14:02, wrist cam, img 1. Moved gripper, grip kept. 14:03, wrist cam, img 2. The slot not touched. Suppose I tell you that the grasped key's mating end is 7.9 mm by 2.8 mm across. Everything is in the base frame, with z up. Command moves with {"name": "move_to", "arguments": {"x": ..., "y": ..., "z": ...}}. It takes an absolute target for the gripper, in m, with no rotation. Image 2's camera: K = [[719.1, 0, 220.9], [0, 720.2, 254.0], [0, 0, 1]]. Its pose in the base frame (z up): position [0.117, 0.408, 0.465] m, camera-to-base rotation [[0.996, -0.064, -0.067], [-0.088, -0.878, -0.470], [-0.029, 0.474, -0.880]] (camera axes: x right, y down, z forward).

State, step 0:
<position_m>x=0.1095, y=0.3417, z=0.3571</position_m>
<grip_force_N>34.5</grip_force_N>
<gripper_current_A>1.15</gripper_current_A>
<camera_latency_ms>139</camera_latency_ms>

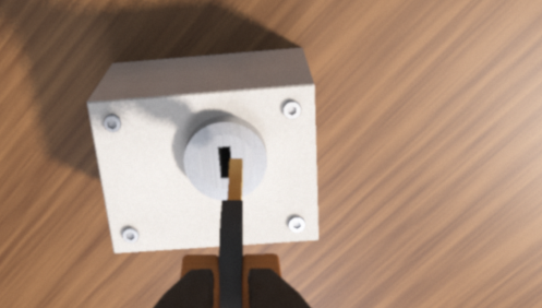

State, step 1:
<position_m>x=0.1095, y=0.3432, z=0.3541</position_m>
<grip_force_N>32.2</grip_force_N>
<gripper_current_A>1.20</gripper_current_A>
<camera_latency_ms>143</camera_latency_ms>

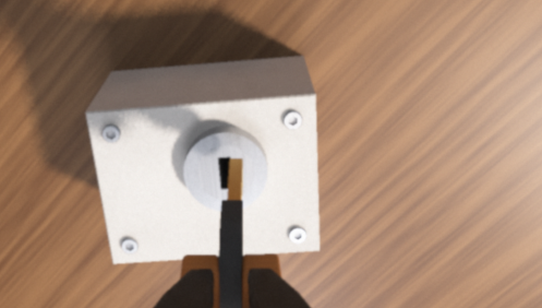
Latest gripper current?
1.20 A
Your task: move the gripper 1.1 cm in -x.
{"name": "move_to", "arguments": {"x": 0.0985, "y": 0.3432, "z": 0.3541}}
